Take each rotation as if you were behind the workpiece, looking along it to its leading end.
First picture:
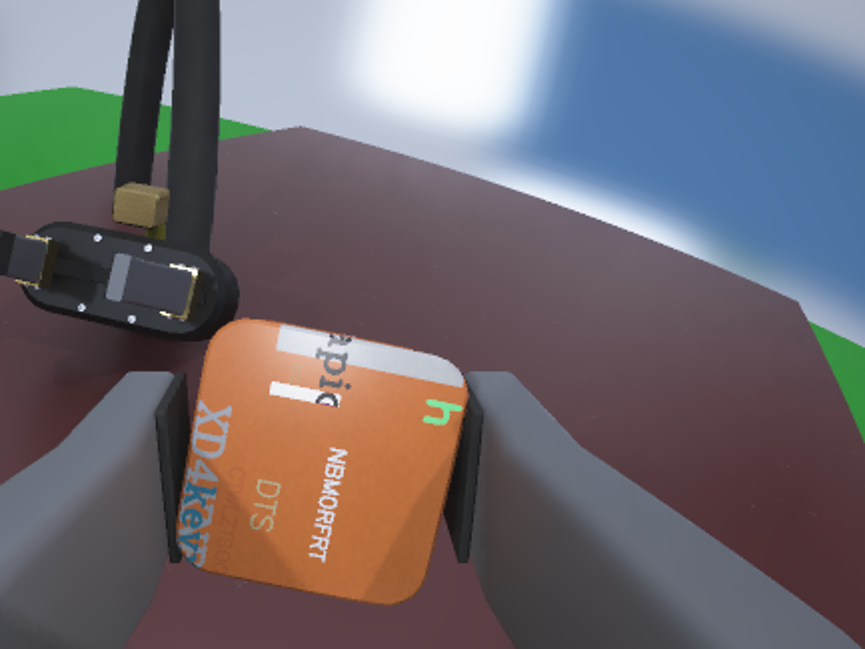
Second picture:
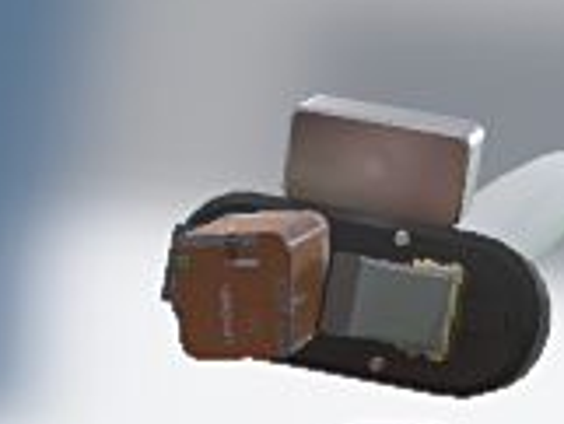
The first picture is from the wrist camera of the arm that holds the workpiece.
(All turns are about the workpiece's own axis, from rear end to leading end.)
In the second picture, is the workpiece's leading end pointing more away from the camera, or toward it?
Toward
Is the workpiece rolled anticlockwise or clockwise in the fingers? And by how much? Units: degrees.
11.4 degrees clockwise
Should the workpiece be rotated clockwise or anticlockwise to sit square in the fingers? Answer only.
Anticlockwise
